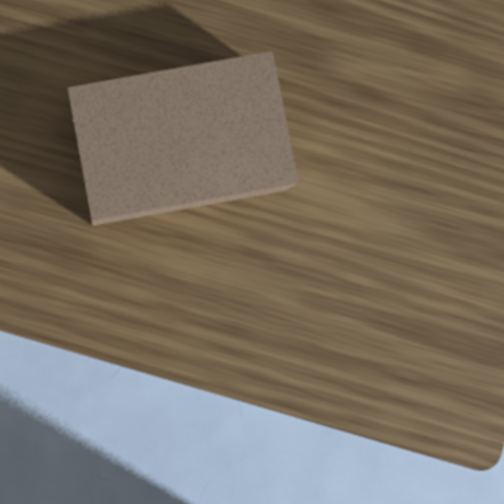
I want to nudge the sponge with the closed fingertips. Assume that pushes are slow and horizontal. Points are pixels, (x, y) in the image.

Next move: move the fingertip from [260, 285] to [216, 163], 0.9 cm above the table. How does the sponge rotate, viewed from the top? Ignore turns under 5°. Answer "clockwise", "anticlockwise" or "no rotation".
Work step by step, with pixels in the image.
In the image, it goes mostly up.
The center of mass is at [179, 141].
The push's line passes right of the center of mass.
Pushing up, right of the center of mass, turns it counterclockwise.
Answer: anticlockwise
